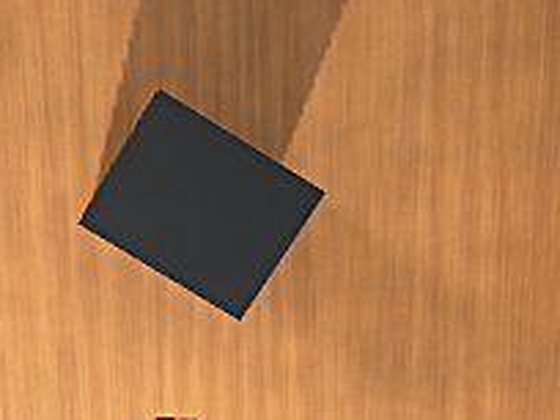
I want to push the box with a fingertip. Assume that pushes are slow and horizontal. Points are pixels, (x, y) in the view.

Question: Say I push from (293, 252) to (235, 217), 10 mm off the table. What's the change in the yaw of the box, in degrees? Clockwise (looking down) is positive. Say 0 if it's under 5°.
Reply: 0
